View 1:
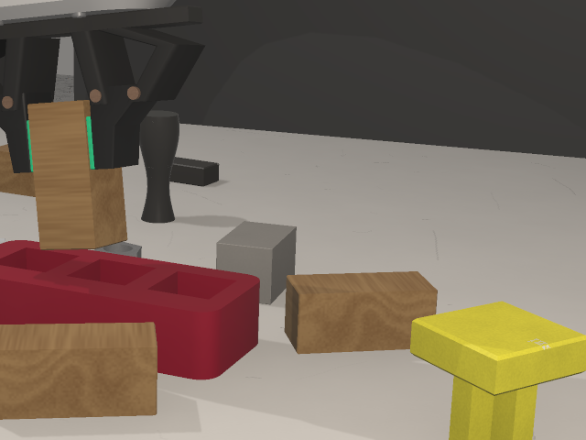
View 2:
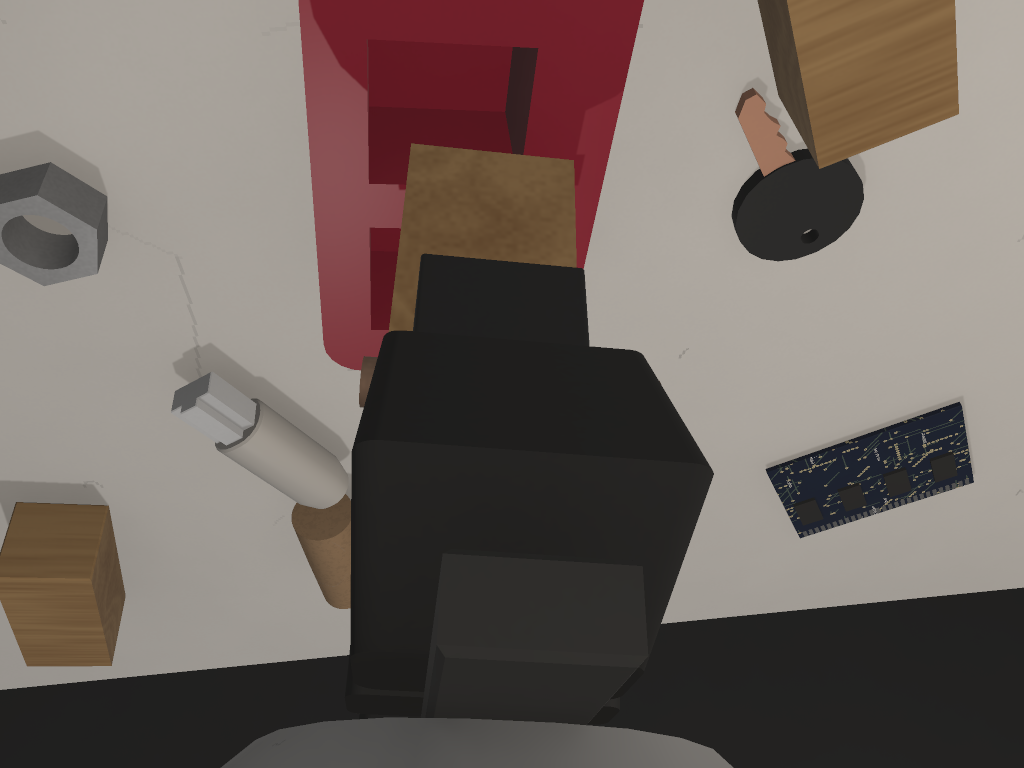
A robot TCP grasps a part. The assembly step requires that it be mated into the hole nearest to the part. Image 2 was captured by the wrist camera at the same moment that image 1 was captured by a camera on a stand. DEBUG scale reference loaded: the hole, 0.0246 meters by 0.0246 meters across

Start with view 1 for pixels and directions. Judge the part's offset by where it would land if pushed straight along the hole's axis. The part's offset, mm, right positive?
-10 mm
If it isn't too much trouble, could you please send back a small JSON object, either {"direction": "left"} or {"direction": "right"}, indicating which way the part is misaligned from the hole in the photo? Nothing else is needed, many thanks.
{"direction": "left"}
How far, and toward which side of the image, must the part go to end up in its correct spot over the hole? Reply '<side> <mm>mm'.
right 10mm
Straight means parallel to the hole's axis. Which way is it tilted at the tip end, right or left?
right
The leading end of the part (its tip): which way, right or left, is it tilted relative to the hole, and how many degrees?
Right, 4°
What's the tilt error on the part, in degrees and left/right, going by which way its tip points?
4° right
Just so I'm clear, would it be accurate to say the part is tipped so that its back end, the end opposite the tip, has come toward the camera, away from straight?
No
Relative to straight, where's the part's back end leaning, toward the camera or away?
It's leaning away from the camera.
